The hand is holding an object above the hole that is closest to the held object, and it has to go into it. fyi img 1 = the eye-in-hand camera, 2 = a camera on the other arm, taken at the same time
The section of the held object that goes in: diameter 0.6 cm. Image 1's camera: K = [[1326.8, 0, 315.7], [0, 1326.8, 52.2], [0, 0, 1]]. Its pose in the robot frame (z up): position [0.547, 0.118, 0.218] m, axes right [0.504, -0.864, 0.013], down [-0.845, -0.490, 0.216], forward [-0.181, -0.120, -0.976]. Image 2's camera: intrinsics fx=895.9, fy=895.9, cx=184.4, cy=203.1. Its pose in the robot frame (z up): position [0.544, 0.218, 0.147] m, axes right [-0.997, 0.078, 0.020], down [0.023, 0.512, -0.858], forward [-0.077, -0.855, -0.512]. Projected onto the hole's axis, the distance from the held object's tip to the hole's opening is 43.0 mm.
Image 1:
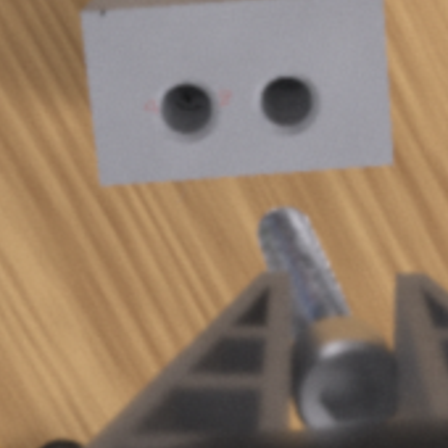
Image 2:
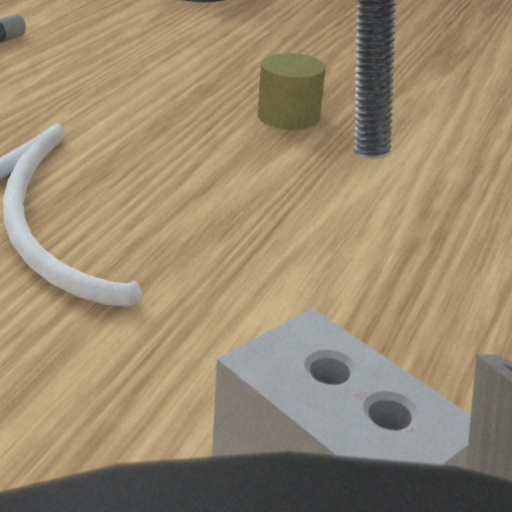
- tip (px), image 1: [283, 230]
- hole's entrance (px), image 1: [286, 103]
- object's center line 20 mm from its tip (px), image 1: [314, 307]
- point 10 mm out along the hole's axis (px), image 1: [285, 122]
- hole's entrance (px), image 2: [330, 366]
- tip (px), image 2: [372, 153]
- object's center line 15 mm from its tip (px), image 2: [374, 60]
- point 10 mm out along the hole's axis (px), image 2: [336, 323]
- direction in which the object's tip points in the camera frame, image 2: [0.06, 0.92, 0.39]
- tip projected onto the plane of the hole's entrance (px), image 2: [342, 360]
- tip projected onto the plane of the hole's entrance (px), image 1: [286, 124]

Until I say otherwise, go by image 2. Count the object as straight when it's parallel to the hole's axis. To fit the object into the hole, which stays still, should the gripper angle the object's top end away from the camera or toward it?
Angle the top end 7 degrees toward the camera.

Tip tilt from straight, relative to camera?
7° toward the camera.

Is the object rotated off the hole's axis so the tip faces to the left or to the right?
right

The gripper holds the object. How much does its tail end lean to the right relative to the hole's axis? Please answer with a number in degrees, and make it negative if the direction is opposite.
-6

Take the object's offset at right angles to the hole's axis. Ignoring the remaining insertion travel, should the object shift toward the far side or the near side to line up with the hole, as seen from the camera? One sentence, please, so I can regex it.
It should shift toward the near side.

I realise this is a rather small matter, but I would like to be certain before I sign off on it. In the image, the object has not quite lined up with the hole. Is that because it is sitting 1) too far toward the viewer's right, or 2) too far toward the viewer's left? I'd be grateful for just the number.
1

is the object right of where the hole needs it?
yes

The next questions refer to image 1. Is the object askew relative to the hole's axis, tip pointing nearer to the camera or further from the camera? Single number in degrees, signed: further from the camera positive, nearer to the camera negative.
-1

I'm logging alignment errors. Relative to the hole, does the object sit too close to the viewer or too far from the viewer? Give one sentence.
It sits too far from the viewer.

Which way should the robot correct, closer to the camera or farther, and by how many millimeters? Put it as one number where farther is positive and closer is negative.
-3 mm
